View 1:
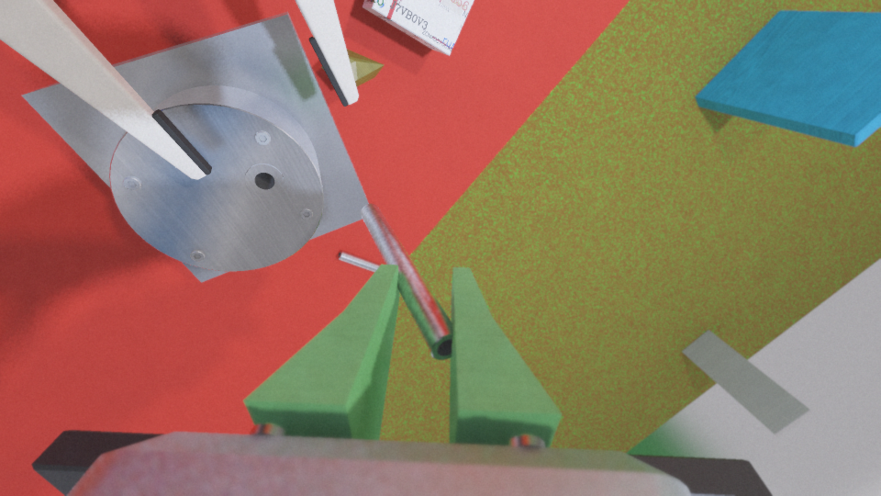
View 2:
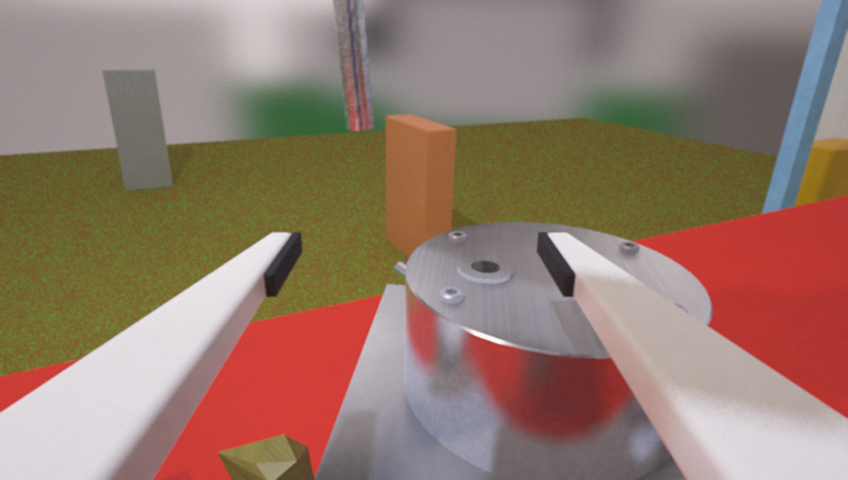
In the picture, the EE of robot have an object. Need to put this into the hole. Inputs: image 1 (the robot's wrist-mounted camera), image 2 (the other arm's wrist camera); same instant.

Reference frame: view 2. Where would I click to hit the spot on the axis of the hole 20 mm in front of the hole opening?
(490, 201)

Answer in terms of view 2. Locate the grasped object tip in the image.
(360, 127)

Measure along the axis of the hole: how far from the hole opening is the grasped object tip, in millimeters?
36 mm

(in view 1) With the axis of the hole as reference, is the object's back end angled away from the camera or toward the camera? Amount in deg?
toward, 5°

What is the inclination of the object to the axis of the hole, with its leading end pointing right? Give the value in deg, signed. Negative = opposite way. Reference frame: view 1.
-3

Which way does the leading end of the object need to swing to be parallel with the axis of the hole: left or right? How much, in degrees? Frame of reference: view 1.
right, 3°

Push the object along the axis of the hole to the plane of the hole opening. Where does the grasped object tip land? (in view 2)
(362, 238)

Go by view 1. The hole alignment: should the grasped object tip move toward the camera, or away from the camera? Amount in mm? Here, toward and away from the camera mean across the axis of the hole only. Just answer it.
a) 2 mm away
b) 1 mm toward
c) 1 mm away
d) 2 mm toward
d

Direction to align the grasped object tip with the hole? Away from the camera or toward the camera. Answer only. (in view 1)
toward

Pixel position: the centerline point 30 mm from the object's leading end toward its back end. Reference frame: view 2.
(349, 19)

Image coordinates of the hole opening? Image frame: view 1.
(264, 181)

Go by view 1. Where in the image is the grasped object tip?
(370, 212)

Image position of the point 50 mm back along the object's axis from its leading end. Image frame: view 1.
(405, 274)

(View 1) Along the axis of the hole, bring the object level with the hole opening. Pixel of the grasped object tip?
(357, 179)

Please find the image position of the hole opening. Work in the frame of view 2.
(485, 266)
